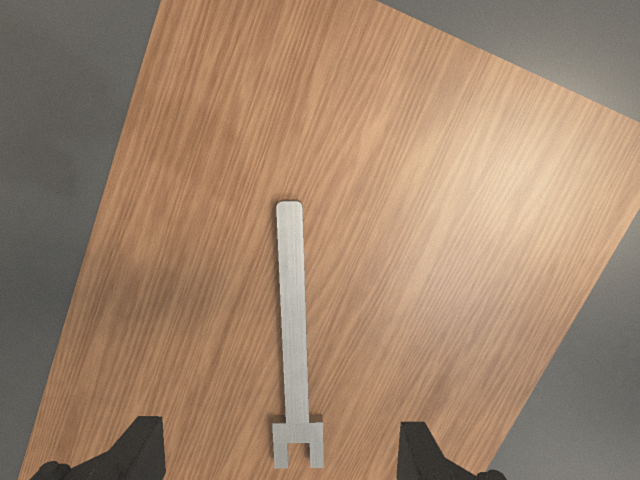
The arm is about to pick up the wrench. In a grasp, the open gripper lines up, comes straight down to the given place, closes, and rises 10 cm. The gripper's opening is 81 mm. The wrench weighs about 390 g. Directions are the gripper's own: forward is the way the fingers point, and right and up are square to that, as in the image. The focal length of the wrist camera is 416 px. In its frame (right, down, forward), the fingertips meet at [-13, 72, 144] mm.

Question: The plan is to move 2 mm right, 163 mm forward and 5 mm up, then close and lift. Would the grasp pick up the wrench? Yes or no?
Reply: No

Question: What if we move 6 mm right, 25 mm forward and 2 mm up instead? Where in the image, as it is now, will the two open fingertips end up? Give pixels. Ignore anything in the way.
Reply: [201, 397] and [402, 401]

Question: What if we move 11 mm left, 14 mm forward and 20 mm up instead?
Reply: [144, 370] and [364, 374]

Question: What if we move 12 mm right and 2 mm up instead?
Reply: [199, 439] and [433, 444]

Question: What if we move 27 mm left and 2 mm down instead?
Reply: [87, 449] and [321, 454]

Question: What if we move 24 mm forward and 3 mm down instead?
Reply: [186, 408] and [386, 412]

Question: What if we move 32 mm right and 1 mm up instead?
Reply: [257, 444] and [490, 449]
